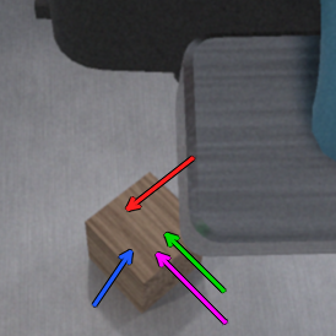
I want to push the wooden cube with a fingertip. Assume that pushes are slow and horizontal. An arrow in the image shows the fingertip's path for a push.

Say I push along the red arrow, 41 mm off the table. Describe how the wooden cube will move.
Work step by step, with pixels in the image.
The push goes from (192, 158) to (128, 208).
In the image, it goes mostly left.
The center of mass is at (145, 243). Projected to the push's height, it's at (146, 229).
The push's line passes above the center of mass.
Pushing left, above the center of mass, turns it counterclockwise.
Answer: It slides, and turns counterclockwise by about 40° (seen from above).
